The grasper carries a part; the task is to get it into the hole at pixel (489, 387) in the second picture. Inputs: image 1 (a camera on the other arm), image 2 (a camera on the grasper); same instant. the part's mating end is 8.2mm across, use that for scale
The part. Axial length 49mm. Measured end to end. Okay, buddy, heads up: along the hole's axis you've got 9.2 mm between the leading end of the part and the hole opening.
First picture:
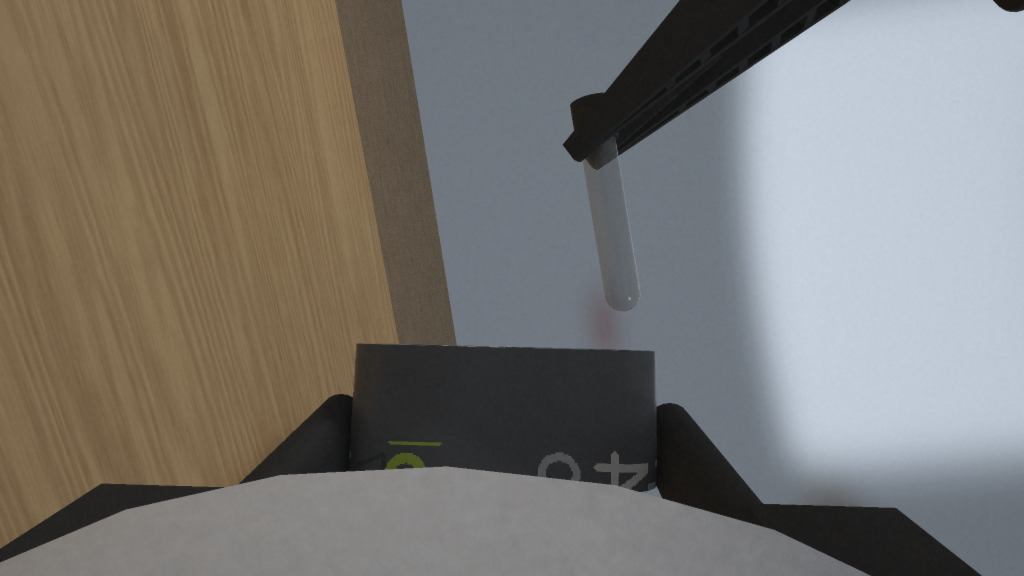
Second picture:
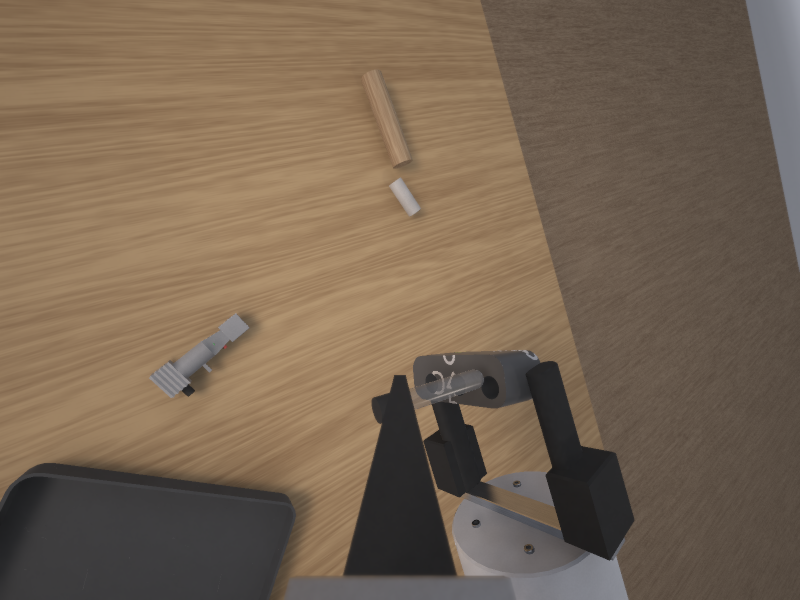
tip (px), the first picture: [625, 310]
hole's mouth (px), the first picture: [612, 349]
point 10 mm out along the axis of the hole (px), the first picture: [612, 304]
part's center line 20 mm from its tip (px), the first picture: [611, 226]
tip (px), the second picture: [481, 376]
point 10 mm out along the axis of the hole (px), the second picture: [474, 390]
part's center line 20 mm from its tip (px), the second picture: [442, 389]
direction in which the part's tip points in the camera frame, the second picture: [0.89, -0.16, 0.43]
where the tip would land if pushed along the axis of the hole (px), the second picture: [495, 374]
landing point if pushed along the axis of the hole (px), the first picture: [625, 349]
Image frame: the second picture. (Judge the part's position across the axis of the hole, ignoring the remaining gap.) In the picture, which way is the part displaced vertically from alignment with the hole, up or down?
Up
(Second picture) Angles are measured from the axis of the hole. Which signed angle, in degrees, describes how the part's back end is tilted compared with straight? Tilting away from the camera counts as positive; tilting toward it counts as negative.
+12°
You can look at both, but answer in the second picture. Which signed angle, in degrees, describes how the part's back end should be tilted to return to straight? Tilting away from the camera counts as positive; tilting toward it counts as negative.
-12°
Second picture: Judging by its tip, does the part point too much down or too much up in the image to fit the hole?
up
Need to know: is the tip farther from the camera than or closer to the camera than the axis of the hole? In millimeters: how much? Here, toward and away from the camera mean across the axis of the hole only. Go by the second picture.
5 mm closer
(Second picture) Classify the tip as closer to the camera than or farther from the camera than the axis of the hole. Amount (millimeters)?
5 mm closer
